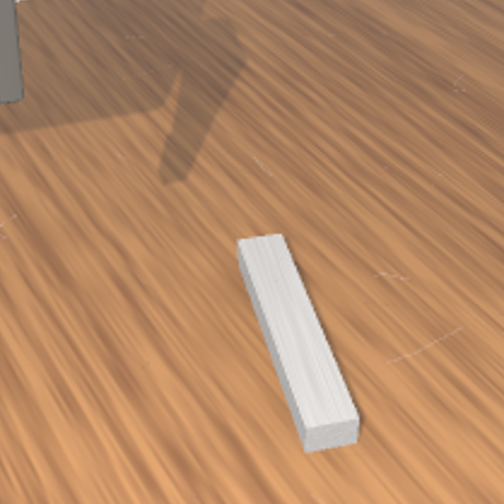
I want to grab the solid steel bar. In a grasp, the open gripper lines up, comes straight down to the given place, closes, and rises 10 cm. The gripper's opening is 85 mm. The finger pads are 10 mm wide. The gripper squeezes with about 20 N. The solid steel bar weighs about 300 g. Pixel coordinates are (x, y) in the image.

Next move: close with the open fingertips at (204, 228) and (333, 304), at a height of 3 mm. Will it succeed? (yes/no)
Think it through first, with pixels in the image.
Way in: clear.
The fingers overlap it by 12 mm from their tips.
They meet a corner or a slope.
That's too steep for friction to hold.
Answer: no
